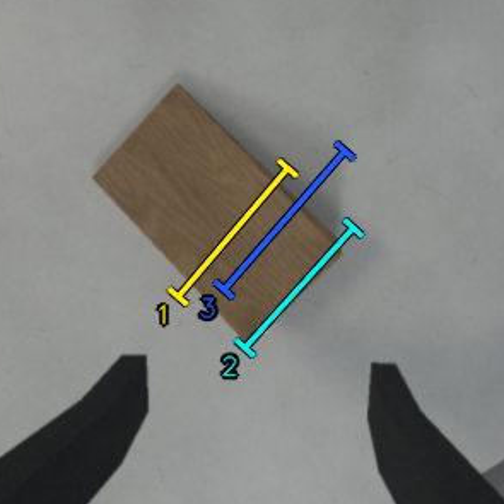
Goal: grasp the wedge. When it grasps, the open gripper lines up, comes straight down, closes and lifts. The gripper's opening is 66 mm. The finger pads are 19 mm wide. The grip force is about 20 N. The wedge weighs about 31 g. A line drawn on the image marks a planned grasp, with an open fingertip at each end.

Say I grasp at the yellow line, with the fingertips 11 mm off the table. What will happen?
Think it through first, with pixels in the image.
Open fingertips: (178, 296) and (287, 168)
Way in: clear.
The fingers overlap it by 6 mm from their tips.
Width at the pads: 50 mm
Once gripped, the pads press on it head-on.
Weight: about 31 g
Center of mass: (235, 231), 1 mm horizontally from the middle of where it's gripped
The pads can hold that.
Answer: It's held firmly, and lifts cleanly.
